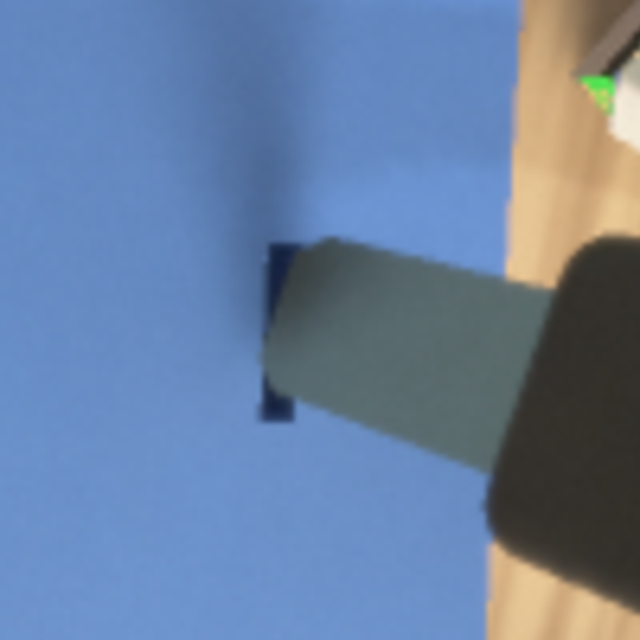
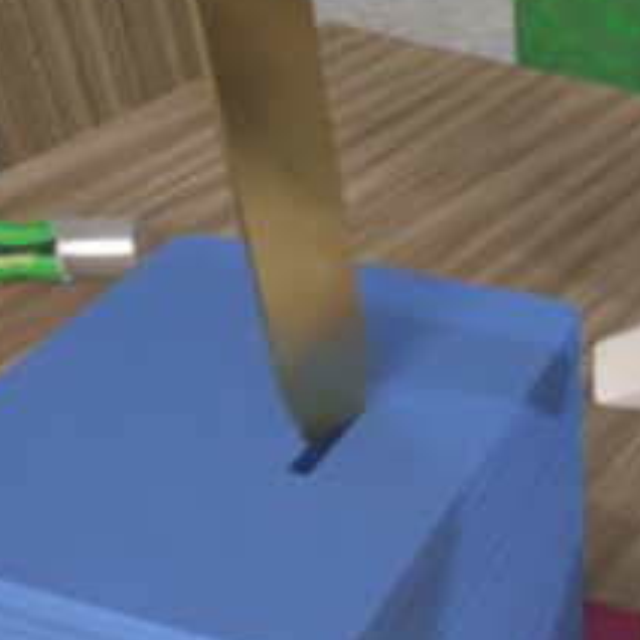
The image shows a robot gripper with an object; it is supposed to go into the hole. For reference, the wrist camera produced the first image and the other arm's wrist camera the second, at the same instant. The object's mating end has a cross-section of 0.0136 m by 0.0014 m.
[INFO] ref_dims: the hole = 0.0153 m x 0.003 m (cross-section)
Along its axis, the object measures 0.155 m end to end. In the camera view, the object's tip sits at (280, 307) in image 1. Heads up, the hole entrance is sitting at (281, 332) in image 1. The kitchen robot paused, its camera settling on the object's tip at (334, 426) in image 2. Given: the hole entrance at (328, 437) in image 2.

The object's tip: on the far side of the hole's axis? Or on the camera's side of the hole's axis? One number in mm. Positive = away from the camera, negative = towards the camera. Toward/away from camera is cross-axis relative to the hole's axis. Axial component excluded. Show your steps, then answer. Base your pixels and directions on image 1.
Image 1: tip at (280, 307), hole at (281, 332)
Image 2: tip at (334, 426), hole at (328, 437)
Let g be the gap along the axis, d the offset away from image 1's camera, and s the offset downward in image 1
s ≈ -2.0 mm
In image 1 it looks -0.7 mm out along the axis: 0.3 g + 0.95 d + 0.01 s = -0.7
In image 2 it looks 1.2 mm out along the axis: 0.81 g - 0.45 d - 0.37 s = 1.2
Solving: g = 0.1 mm, d = -0.8 mm
Answer: -0.8
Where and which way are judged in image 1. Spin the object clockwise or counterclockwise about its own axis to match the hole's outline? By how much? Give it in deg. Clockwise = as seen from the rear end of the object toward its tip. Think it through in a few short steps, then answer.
Across its tip, its midline runs from (261, 361) to (299, 252)
Matched to the hole, that would run from (278, 364) to (283, 249)
So it's rolled about 17° clockwise
Answer: counterclockwise, 17°
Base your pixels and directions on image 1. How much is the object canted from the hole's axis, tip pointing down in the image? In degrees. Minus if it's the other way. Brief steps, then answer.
Tip at (280, 307)
50 mm back along its center line: (488, 372)
If it were straight, that would be at (488, 372)
The difference has a component of 0.0 px down in the image
At about 13.99 px/mm, that's 0.0 / 13.99 = 0.0 mm
Its rear end leans asin(0.0 / 50) = 0° that way
Answer: 0
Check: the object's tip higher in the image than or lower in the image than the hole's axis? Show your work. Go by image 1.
Tip at (280, 307), hole at (281, 332)
Gap along the axis ≈ 0.1 mm
Pushed straight in, it lands at (280, 307)
Its miss has a component of 23.6 px up in the image
Scale that way ≈ 11.77 px/mm
Offset = 23.6 / 11.77 = 2.0 mm
Answer: higher
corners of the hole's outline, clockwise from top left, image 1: (268, 241), (303, 243), (294, 421), (259, 421)
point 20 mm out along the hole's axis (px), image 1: (356, 357)
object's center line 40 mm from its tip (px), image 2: (272, 106)
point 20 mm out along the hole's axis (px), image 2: (299, 293)
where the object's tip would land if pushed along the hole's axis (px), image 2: (335, 427)
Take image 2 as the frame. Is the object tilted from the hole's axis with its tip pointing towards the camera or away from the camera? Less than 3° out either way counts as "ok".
ok
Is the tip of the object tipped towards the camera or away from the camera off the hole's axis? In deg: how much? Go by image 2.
0°
